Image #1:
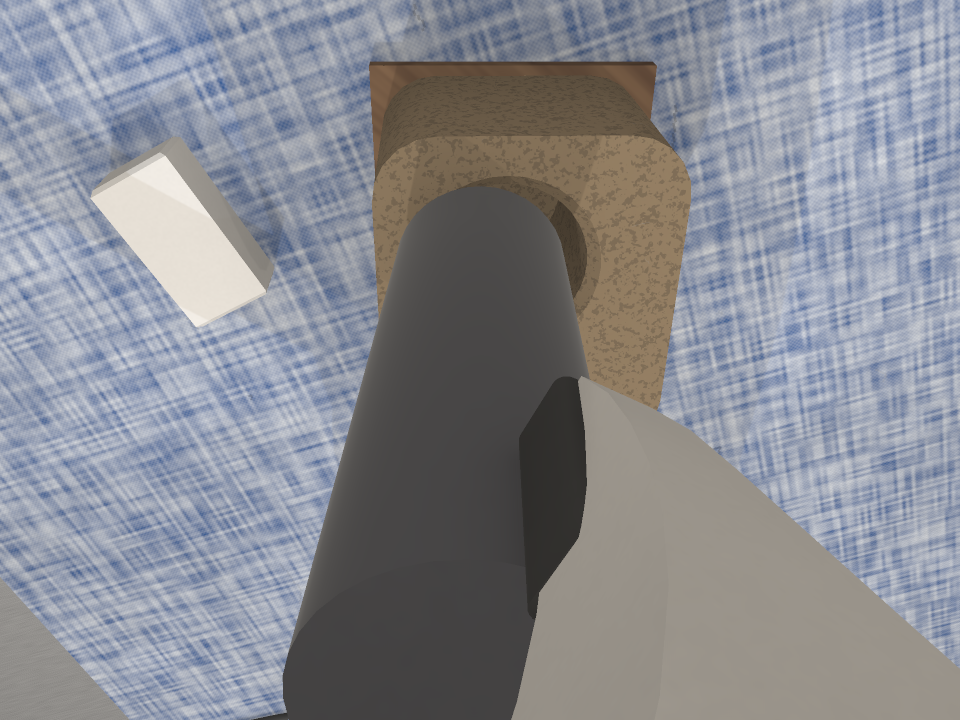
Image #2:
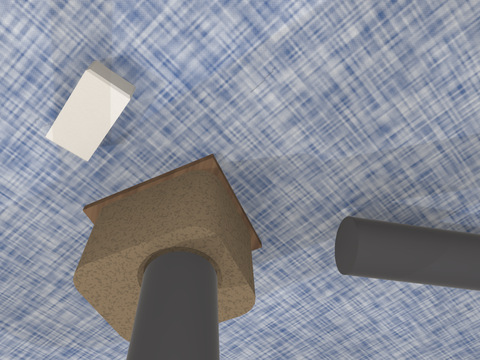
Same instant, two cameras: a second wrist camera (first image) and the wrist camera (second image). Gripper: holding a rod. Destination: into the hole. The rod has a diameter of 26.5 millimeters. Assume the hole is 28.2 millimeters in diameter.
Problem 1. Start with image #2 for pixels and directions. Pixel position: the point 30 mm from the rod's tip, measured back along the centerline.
[174, 349]
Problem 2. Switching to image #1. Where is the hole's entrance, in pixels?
[505, 268]
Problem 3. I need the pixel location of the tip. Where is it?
[480, 268]
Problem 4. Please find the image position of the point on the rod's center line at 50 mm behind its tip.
[475, 448]
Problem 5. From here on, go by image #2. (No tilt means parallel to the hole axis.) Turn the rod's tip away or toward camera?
toward
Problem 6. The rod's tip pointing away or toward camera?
away
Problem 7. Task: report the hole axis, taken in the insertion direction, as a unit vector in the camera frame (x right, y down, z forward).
[-0.04, -0.54, 0.84]
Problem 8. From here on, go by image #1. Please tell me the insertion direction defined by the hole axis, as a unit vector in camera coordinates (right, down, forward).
[-0.06, -0.53, 0.85]
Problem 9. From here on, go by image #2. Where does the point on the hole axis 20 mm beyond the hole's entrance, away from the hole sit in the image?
[175, 322]
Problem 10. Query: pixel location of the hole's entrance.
[180, 278]
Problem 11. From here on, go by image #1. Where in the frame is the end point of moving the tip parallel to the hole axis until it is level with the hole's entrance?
[478, 251]
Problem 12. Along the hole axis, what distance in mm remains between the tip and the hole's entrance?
6.5 mm
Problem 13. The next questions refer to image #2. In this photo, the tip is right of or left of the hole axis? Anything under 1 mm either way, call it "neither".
neither
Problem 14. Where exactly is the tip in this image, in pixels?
[180, 280]
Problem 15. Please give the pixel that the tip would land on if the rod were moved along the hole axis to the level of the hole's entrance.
[182, 268]
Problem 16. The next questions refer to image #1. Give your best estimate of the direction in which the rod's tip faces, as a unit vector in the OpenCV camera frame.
[0.01, -0.47, 0.88]
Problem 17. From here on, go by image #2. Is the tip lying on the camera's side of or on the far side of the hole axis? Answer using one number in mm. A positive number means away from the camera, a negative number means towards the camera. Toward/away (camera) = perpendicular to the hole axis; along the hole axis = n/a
-5.6
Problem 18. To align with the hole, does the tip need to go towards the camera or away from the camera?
away
